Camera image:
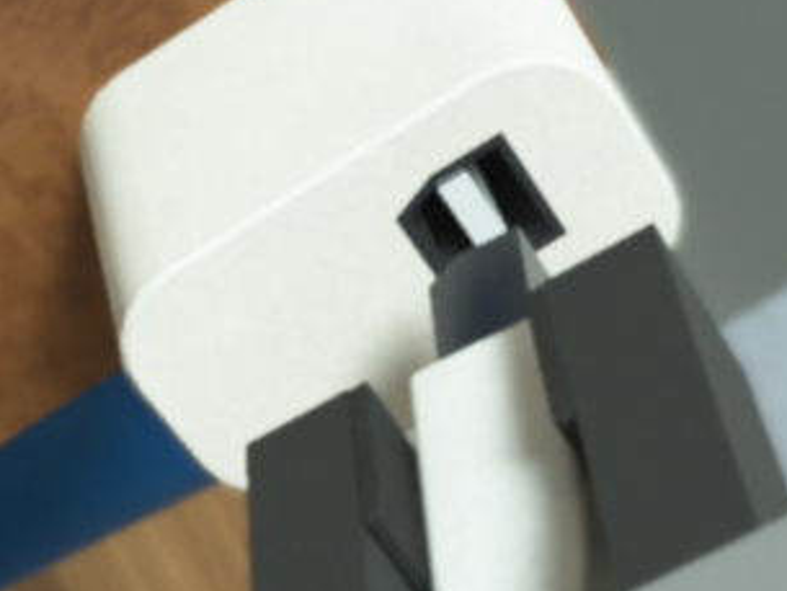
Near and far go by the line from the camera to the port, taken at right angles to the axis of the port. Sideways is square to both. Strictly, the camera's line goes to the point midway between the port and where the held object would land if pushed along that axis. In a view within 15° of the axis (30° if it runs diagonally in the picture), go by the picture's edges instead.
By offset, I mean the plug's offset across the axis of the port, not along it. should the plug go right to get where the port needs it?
yes
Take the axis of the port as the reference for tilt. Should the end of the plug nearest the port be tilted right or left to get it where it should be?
left
